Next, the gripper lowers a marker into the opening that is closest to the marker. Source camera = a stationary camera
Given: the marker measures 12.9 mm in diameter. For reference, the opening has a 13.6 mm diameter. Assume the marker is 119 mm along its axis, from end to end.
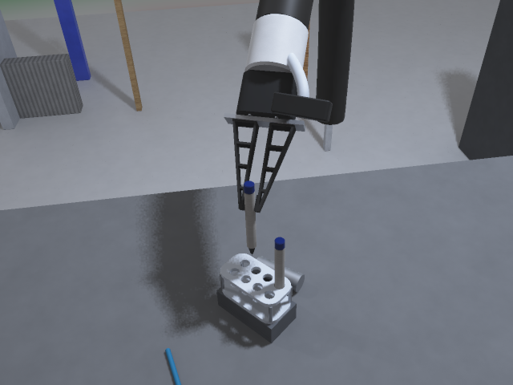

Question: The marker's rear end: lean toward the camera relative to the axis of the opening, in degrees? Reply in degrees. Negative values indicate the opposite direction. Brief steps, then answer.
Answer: If it were straight, the marker would be seen about 44° from end-on
It's seen about 45° from end-on
Its rear end leans 45 - 44 = 1° away from the camera, so its leading end points toward the camera
Answer: -1
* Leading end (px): (252, 255)
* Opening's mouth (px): (256, 270)
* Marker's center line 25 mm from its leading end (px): (251, 241)
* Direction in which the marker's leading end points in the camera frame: [0.03, 0.80, 0.60]
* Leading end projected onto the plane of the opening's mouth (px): (252, 271)
